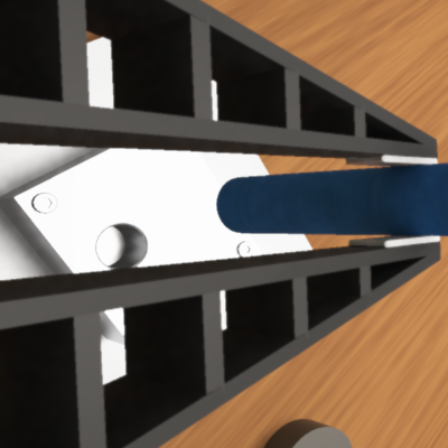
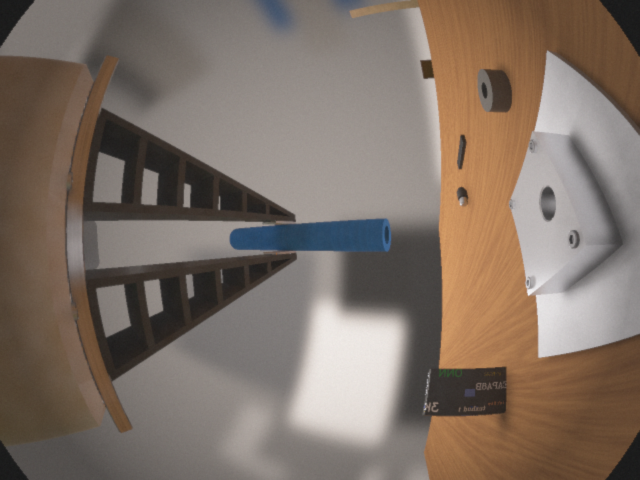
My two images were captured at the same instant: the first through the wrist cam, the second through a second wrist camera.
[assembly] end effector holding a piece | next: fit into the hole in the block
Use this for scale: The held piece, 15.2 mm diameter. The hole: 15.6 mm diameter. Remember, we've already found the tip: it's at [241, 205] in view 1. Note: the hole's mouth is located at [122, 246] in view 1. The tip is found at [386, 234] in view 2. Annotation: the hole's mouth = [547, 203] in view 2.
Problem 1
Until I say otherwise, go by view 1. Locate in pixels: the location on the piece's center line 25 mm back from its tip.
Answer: [305, 203]
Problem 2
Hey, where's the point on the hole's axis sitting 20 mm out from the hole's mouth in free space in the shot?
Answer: [146, 248]
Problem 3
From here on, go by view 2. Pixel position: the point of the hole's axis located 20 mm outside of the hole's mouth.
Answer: [513, 203]
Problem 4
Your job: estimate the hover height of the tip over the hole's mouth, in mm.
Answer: 80.9
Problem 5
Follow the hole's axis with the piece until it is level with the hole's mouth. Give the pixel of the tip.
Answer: [547, 231]
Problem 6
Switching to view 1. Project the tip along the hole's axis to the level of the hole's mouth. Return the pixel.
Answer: [124, 209]
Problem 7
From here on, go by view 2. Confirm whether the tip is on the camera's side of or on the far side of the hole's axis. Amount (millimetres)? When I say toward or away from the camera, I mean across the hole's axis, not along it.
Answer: 0.4 mm to the far side
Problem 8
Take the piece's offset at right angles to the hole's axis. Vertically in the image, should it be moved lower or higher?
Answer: Higher
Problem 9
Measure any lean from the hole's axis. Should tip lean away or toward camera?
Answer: away
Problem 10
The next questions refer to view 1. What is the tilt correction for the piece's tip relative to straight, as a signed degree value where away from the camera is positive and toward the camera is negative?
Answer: +7°
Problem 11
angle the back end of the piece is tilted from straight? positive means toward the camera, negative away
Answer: -7°
